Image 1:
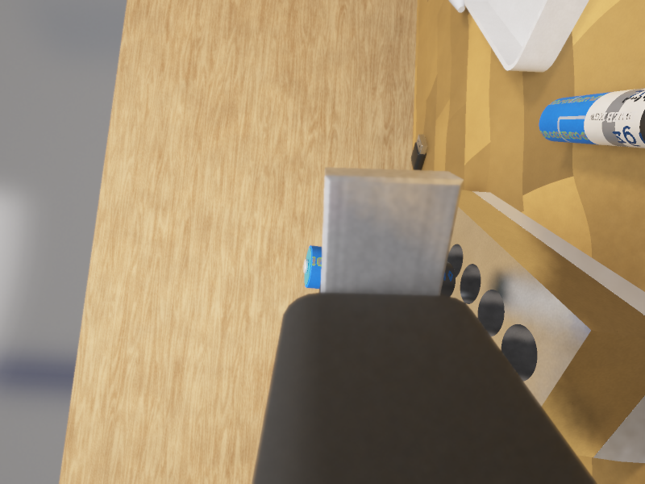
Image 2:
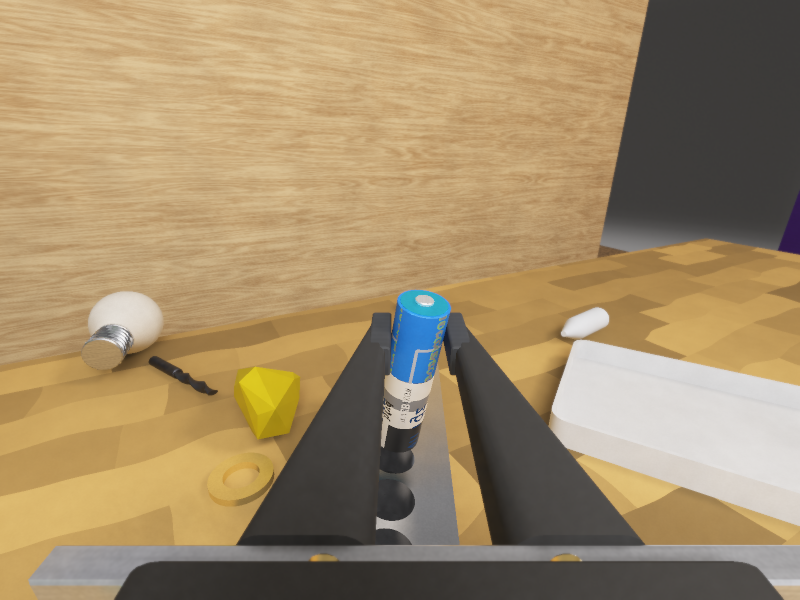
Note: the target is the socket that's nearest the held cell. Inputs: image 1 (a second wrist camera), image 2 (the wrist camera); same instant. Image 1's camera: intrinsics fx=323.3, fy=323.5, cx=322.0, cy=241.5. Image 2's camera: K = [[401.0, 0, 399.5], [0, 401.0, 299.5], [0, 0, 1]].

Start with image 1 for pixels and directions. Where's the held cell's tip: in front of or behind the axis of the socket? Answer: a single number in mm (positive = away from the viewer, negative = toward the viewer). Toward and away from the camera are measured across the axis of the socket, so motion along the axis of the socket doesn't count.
-1.0
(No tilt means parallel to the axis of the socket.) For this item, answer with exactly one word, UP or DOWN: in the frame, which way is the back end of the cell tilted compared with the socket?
DOWN
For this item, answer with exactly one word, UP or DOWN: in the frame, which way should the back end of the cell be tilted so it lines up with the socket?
UP
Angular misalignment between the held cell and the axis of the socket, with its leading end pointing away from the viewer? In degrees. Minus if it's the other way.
+8
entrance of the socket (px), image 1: [469, 283]
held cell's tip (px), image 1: [444, 280]
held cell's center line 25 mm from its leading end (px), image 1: [394, 275]
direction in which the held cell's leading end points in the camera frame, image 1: [0.98, 0.12, 0.18]
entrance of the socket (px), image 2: [392, 456]
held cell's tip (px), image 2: [396, 434]
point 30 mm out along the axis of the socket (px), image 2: [402, 398]
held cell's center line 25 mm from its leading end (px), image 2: [405, 390]
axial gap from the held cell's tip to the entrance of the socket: 12.6 mm
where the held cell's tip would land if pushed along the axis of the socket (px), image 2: [392, 458]
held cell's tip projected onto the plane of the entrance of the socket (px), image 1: [470, 284]
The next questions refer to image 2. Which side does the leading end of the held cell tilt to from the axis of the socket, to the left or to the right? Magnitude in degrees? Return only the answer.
2° left
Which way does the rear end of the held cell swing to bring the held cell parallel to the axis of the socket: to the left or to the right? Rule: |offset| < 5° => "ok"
ok
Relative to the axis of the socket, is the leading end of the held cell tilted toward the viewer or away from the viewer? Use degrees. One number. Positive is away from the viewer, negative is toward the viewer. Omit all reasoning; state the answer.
+9
